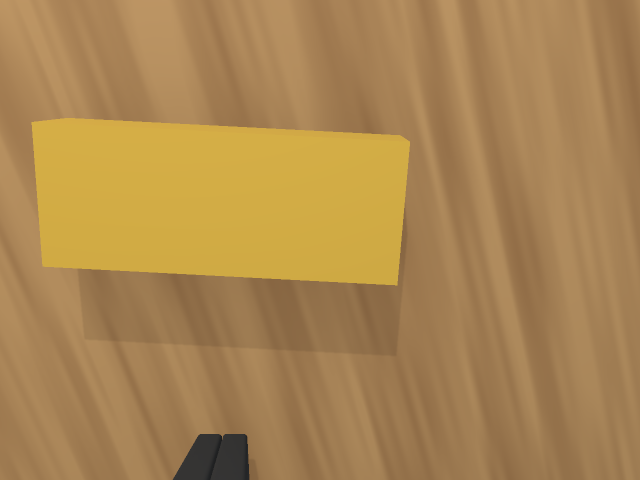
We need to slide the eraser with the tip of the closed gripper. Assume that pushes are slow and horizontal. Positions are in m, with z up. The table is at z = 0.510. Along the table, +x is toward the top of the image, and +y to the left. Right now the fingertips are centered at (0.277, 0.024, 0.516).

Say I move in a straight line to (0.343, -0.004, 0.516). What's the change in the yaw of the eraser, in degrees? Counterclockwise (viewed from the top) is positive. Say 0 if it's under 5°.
47
